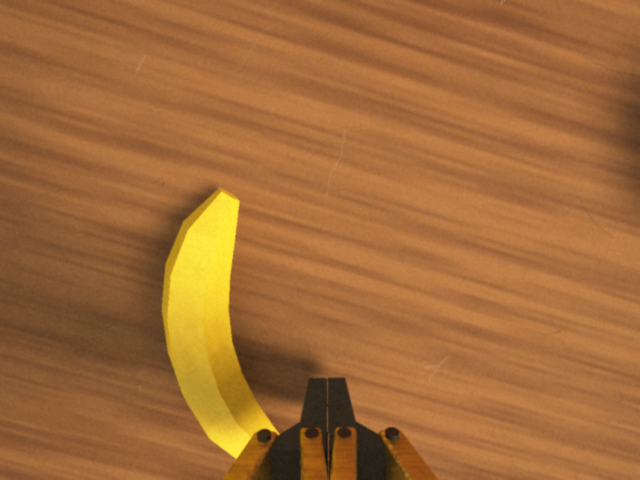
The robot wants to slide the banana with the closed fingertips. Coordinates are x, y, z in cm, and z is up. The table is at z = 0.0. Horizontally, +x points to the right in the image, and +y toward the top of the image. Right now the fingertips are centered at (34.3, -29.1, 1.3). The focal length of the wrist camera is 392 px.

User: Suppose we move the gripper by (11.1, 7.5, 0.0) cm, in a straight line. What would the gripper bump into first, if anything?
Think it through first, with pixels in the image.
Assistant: Path of the gripper's tip: (327, 402) to (616, 226)
Height above the table: 1.3 cm to 1.3 cm
Nothing is in the way.
Answer: Nothing

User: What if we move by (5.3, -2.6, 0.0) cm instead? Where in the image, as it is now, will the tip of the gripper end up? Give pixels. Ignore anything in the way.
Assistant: (449, 459)
